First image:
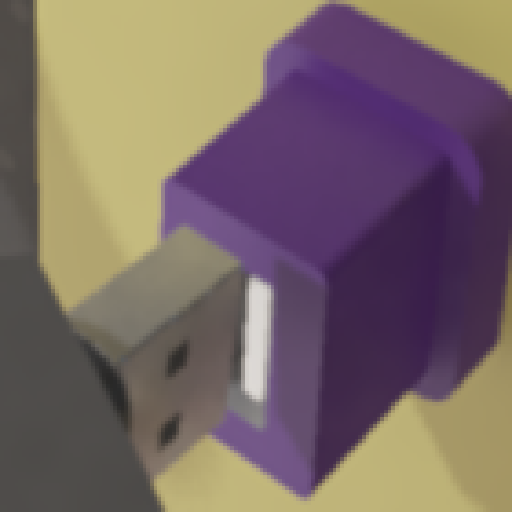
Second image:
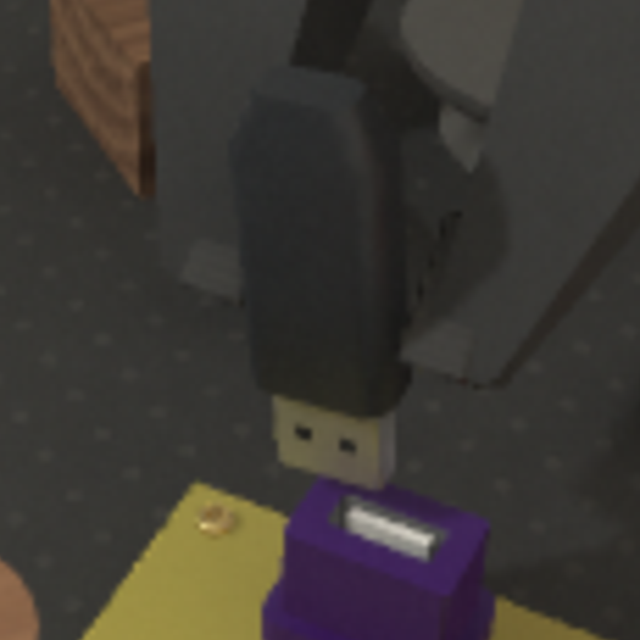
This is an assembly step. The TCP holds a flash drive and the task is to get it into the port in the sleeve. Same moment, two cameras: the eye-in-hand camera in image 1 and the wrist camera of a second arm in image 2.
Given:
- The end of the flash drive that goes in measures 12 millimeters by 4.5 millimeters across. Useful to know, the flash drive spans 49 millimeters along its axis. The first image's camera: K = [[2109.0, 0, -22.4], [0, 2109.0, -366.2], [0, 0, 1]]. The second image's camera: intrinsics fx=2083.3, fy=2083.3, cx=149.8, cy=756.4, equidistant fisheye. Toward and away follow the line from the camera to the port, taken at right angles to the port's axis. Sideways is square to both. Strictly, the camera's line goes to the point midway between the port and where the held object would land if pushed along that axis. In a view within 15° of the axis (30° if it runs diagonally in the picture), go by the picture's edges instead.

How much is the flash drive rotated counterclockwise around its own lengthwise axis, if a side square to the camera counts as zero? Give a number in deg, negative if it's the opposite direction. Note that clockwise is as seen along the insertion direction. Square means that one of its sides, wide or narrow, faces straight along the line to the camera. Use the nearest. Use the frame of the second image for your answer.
-28
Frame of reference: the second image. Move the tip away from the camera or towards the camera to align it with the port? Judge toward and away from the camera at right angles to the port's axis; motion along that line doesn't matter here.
towards
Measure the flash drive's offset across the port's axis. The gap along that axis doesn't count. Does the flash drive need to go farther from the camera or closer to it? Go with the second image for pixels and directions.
Closer to the camera, by 3.8 mm.
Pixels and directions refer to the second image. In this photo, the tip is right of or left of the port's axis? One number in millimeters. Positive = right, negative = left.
-5.8
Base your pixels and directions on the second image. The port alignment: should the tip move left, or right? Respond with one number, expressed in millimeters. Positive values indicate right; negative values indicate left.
5.8
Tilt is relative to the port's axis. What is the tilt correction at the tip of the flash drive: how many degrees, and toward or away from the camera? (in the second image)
2° away from the camera
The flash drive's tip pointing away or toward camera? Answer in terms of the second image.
toward
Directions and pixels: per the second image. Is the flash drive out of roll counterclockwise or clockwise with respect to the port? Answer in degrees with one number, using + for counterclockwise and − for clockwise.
0
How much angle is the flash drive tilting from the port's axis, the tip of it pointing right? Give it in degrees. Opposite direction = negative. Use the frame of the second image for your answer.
5
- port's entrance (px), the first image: (236, 341)
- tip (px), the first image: (205, 322)
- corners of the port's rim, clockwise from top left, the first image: (207, 247), (273, 289), (264, 432), (201, 389)
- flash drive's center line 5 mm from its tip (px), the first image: (150, 367)
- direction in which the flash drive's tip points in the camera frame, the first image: [0.69, -0.29, 0.66]
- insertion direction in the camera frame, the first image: [0.69, -0.38, 0.62]
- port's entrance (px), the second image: (387, 527)
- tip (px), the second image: (337, 464)
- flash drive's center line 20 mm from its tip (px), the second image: (327, 322)
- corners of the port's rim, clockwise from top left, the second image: (344, 492), (448, 532), (430, 562), (325, 522)
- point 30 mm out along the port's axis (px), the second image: (405, 320)
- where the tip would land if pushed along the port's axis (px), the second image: (335, 497)
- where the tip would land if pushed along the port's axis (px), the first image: (259, 272)
